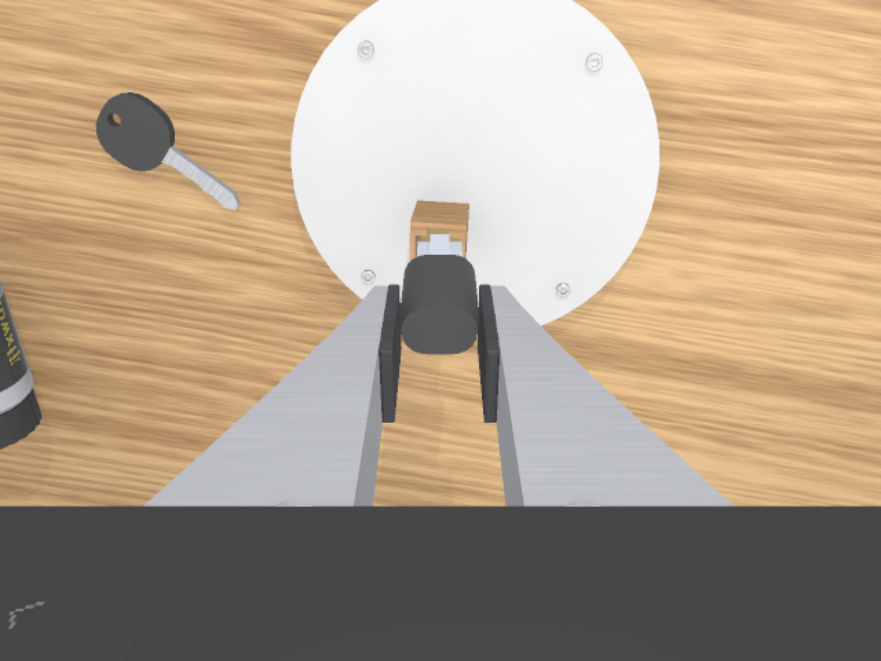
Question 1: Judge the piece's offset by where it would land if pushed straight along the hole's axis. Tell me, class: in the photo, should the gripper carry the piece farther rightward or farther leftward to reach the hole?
It should carry it farther leftward.

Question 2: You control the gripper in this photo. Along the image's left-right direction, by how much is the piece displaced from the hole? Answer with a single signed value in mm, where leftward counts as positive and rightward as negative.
-0.8 mm

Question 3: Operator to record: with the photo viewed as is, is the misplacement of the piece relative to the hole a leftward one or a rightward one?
Rightward

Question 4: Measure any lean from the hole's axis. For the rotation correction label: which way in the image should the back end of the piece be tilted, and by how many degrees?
Left, 4°

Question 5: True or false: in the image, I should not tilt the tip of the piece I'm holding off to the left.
True

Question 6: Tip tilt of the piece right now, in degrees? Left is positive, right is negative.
+4°

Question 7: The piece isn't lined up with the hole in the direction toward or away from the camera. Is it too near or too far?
Too near
